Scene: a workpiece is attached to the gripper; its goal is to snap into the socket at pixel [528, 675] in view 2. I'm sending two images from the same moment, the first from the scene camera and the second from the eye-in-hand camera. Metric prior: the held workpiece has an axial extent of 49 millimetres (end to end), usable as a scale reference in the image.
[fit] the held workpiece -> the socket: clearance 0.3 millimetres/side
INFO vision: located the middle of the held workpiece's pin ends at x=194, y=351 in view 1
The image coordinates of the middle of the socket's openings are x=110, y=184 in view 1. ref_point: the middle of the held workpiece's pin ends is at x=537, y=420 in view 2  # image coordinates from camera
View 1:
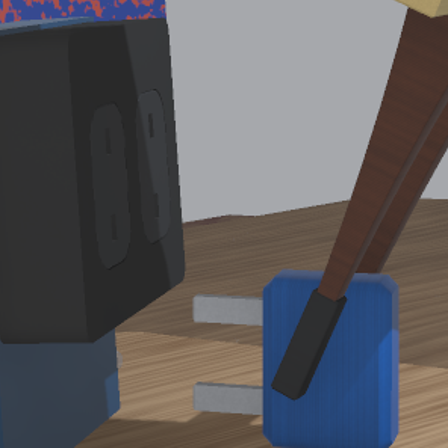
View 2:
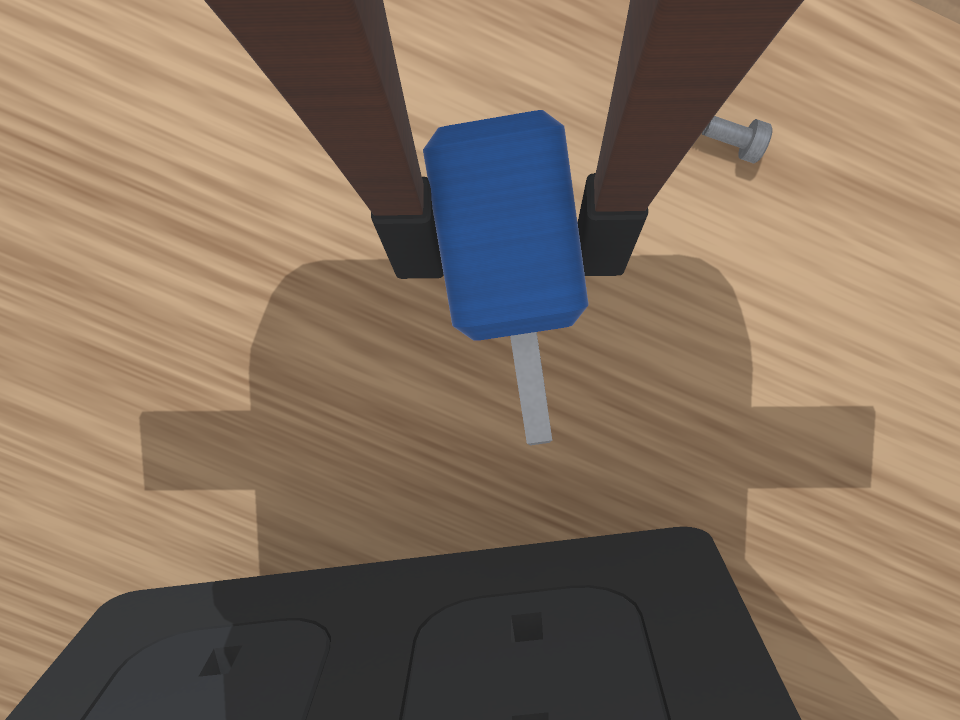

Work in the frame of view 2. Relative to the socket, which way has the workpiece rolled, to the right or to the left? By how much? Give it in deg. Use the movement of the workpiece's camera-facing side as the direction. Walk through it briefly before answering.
Across its leading end, its midline runs from x=526, y=421 to x=549, y=418
Matched to the socket, that would run from x=526, y=421 to x=549, y=418
So it's rolled about 0°
=> 0°
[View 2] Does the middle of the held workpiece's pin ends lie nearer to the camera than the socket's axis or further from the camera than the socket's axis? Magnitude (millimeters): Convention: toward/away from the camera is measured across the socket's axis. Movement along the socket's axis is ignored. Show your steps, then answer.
View 2: leading end at x=537, y=420, socket at x=528, y=675
View 1: leading end at x=194, y=351, socket at x=110, y=184
Let g be the gap along the axis, d the offset away from view 2's camera, and s the offset to the right in view 2
s ≈ 6.9 mm
In view 2 it looks 40.4 mm out along the axis: 0.81 g + 0.59 d - 0.02 s = 40.4
In view 1 it looks 42.0 mm across the axis (down is positive): 0.99 d + 0.14 s = 42.0
Solving: g = 19.9 mm, d = 41.4 mm
=> 41.4 mm further
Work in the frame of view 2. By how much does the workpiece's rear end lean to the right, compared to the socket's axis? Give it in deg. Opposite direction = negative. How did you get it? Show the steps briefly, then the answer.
Leading end at x=537, y=420
30 mm back along its center line: x=511, y=247
If it were straight, that would be at x=513, y=248
The difference has a component of 1.8 px to the left
At about 6.1 px/mm, that's 1.8 / 6.1 = 0.3 mm
Its rear end leans asin(0.3 / 30) = 1° that way, so its leading end points to the right
=> -1
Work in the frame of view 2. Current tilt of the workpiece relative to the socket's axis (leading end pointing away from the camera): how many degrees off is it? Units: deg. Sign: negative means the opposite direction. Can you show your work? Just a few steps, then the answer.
If it were straight, the workpiece would be seen about 70° from end-on
It's seen about 74° from end-on
Its rear end leans 74 - 70 = 4° further from the camera, so its leading end points nearer to the camera
=> -4
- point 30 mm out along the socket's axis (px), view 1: x=226, y=180
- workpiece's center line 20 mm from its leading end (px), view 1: x=274, y=356
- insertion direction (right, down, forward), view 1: [-0.95, 0.07, 0.31]
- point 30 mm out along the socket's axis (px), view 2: x=495, y=465
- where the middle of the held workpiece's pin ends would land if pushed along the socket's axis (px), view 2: x=552, y=524
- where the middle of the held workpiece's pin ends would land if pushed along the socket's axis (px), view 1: x=116, y=352
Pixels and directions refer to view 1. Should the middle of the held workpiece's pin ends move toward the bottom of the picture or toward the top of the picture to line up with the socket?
up
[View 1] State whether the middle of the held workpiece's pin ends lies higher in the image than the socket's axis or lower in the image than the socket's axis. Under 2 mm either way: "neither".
lower
